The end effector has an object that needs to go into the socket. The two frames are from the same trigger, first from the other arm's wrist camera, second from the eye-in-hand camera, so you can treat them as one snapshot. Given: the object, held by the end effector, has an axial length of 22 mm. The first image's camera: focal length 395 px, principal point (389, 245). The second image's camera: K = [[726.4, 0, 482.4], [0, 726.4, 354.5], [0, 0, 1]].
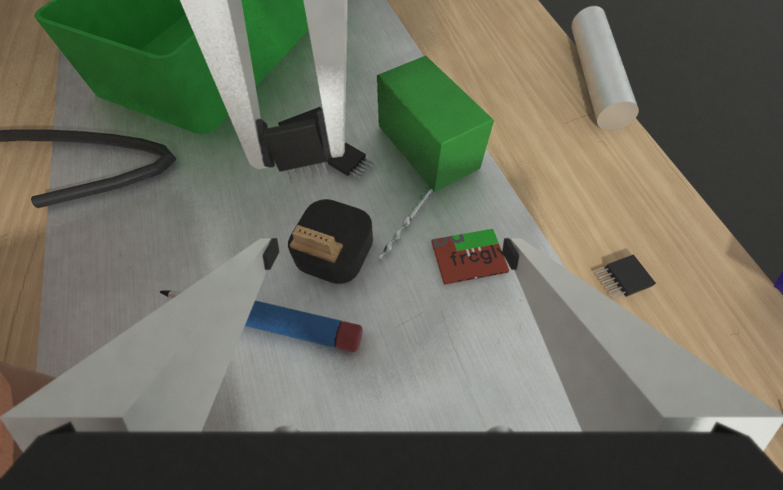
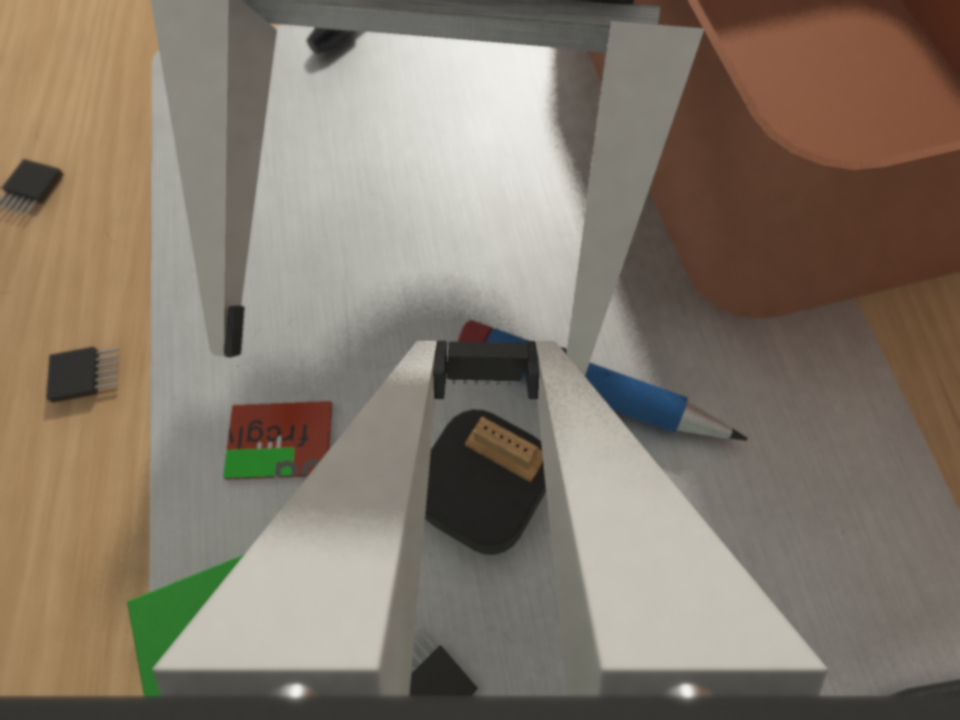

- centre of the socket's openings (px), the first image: (312, 235)
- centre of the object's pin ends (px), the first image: (309, 179)
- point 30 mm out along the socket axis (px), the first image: (298, 192)
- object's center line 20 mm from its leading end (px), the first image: (290, 133)
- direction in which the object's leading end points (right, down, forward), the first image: [0.13, 0.57, 0.81]
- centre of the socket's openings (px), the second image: (505, 438)
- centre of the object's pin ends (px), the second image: (481, 382)
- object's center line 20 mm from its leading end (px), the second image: (488, 353)
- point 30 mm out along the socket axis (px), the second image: (505, 397)
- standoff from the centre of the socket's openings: 37 mm
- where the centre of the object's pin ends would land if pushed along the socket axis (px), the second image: (486, 436)
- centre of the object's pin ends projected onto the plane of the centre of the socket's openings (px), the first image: (325, 234)

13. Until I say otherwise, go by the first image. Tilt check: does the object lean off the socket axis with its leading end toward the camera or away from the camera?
toward

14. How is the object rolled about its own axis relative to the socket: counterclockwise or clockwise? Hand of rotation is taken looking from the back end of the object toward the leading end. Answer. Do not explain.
counterclockwise

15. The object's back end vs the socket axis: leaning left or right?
left

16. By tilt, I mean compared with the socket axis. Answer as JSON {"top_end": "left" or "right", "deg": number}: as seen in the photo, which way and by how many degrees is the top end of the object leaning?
{"top_end": "left", "deg": 5}

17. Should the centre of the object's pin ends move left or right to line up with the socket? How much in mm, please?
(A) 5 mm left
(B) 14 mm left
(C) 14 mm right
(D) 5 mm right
A

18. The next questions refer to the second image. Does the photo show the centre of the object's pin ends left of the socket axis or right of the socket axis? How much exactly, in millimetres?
left, 5 mm
